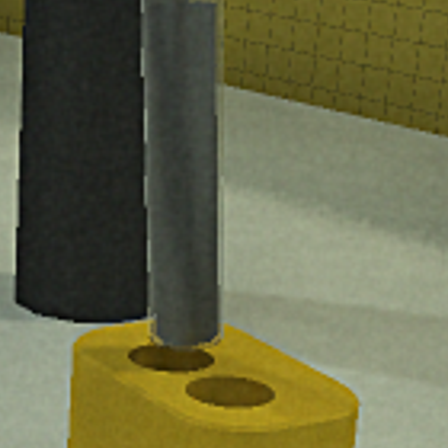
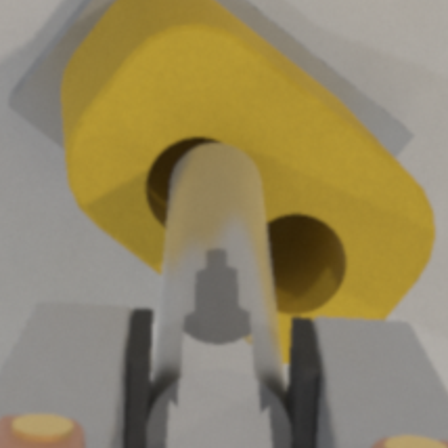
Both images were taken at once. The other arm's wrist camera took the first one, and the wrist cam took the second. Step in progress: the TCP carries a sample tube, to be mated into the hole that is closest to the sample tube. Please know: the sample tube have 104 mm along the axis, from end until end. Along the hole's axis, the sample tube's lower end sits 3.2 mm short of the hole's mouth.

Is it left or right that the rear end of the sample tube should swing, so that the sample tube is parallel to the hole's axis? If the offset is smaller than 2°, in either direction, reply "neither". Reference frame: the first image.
right
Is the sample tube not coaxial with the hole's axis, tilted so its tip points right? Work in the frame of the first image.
yes
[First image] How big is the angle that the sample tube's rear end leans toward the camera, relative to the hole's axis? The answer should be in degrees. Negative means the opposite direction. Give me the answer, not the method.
-1
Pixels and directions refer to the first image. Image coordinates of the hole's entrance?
(171, 357)
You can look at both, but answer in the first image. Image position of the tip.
(187, 341)
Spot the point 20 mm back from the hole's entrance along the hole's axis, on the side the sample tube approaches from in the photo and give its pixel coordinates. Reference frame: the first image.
(179, 248)
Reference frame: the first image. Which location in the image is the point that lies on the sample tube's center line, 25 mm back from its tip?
(184, 201)
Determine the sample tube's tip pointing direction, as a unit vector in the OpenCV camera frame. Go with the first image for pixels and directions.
[0.06, 0.92, 0.39]
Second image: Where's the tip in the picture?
(215, 186)
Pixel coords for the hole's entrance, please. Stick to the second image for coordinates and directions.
(197, 188)
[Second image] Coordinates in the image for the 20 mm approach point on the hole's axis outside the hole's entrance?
(209, 219)
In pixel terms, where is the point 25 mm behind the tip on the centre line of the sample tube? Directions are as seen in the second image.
(216, 228)
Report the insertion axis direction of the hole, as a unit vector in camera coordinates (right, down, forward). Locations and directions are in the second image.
[-0.01, -0.15, 0.99]
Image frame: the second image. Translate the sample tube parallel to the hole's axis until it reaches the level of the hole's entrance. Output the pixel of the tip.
(213, 181)
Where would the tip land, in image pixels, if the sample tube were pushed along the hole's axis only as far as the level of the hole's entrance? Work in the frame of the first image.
(185, 358)
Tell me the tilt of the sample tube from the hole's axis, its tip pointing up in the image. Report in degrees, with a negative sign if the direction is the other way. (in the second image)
0
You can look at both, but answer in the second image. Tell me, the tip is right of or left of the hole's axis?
right
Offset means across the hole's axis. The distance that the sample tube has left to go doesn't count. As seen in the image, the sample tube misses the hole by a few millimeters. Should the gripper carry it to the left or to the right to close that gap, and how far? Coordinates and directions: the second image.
To the left, 2 mm
